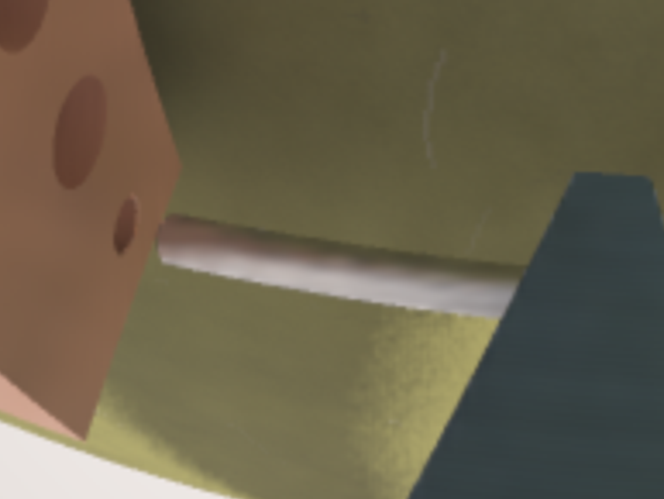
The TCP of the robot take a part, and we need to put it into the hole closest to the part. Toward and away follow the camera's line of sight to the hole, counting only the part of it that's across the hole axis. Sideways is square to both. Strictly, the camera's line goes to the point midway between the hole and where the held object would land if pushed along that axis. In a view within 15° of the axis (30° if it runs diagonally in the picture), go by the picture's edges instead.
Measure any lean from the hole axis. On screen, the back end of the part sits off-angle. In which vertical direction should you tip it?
Down
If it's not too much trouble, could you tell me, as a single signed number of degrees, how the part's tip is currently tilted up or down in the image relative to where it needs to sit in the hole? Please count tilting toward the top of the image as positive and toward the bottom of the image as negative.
-3.4°
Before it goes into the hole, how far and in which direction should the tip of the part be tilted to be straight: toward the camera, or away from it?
9.4° toward the camera
